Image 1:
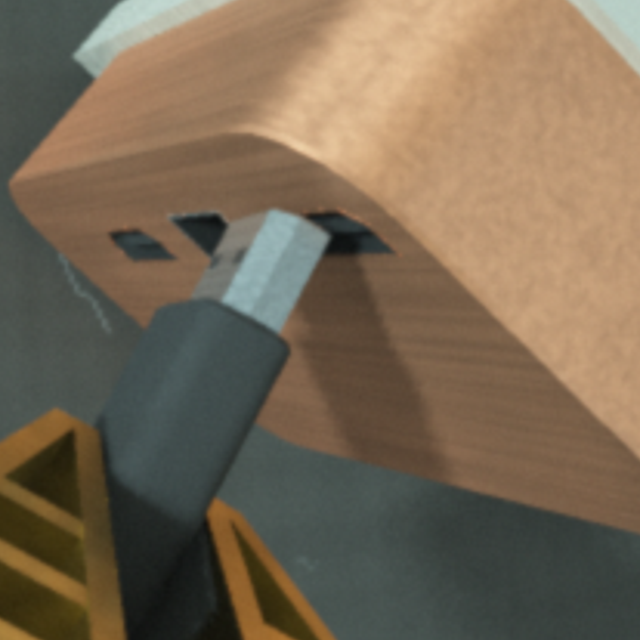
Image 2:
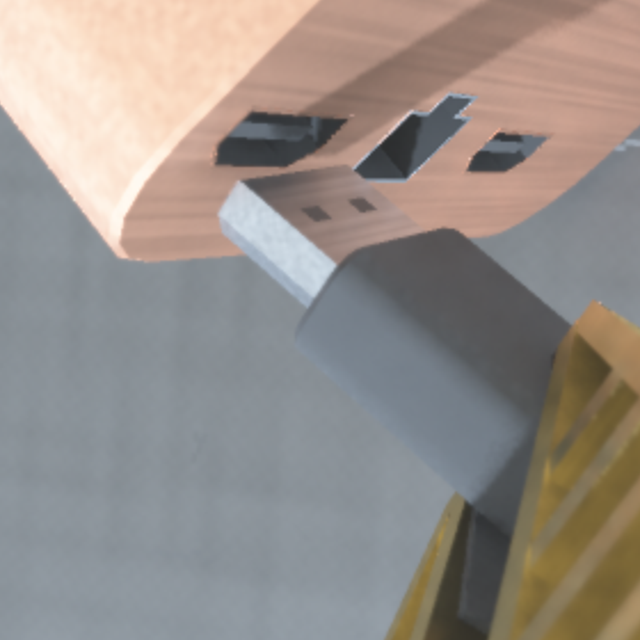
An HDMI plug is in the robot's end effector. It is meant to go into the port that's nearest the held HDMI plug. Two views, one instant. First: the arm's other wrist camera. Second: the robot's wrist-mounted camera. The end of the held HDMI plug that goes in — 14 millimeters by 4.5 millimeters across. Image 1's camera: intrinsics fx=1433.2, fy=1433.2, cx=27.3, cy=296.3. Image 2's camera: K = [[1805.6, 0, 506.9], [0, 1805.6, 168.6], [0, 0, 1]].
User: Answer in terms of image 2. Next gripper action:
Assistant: Tilt the HDMI plug's back end 10° to the left and 4° away from the viewer, pivoting on its tip. Roll it 6° clockwise, as seen from its back end. Shift the HDMI plug 2 mm to the right and 3 mm toward the viewer. Then push it straight in.
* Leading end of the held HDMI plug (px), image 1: [275, 227]
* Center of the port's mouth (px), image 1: [329, 234]
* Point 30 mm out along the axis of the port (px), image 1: [95, 528]
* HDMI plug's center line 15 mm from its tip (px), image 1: [188, 390]
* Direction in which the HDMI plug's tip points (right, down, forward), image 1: [0.48, -0.87, 0.13]
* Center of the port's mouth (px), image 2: [276, 140]
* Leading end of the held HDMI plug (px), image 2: [276, 196]
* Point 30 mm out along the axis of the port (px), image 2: [569, 503]
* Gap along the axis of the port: 2 mm
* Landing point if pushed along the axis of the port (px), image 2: [258, 173]
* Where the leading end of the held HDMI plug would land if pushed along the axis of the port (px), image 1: [290, 208]
